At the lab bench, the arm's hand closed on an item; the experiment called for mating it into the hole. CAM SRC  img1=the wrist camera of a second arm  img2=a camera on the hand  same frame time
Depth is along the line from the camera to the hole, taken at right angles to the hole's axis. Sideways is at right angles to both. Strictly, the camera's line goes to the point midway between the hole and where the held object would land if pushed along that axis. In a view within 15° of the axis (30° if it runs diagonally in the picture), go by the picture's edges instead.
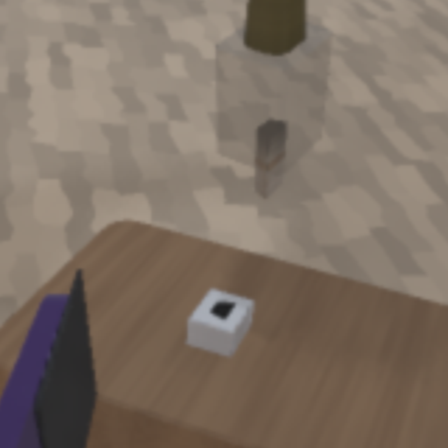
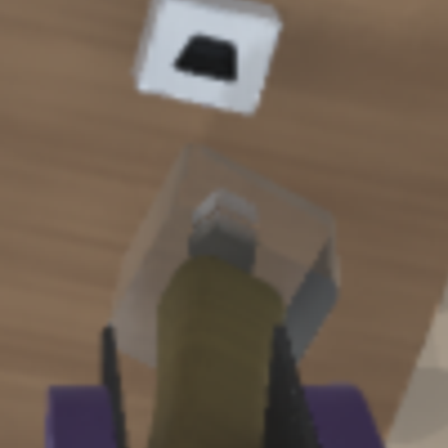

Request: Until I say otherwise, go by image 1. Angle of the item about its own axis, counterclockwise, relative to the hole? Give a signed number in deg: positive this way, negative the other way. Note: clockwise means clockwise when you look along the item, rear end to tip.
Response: -12
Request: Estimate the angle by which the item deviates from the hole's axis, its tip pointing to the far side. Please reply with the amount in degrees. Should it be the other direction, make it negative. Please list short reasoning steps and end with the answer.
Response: If it were straight, the item would be seen about 64° from end-on
It's seen about 55° from end-on
Its rear end leans 64 - 55 = 9° to the near side, so its tip points to the far side
Final answer: 9
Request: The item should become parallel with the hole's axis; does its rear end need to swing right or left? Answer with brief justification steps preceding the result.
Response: Tip at (267, 188)
20 mm back along its center line: (273, 78)
If it were straight, that would be at (283, 70)
The difference has a component of 9.2 px left
At about 6.39 px/mm, that's 9.2 / 6.39 = 1.4 mm
Its rear end leans asin(1.4 / 20) = 4° that way, so its tip points right
Final answer: right
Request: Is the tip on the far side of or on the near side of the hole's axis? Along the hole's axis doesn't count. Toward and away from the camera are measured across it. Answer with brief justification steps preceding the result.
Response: Image 1: tip at (267, 188), hole at (222, 309)
Image 2: tip at (230, 212), hole at (209, 57)
Let g be the gap along the axis, d the offset away from image 1's camera, and s the offset to the right in image 1
s ≈ 5.7 mm
In image 1 it looks 21.7 mm out along the axis: 0.82 g + 0.57 d - 0.01 s = 21.7
In image 2 it looks -3.3 mm across the axis (right is positive): 0.93 d - 0.38 s = -3.3
Solving: g = 27.4 mm, d = -1.2 mm
Final answer: near side
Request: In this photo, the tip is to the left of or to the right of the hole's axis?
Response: right
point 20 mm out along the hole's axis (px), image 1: (231, 218)
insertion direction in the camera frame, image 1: [-0.08, 0.73, 0.67]
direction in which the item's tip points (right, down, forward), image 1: [0.00, 0.63, 0.78]
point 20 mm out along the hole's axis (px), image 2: (235, 122)
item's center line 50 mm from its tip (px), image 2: (207, 439)
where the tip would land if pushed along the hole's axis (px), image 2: (196, 114)
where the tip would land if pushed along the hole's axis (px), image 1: (249, 316)
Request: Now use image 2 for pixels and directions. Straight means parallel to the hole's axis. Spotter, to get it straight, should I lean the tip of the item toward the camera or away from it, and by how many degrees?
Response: Toward the camera, 7°
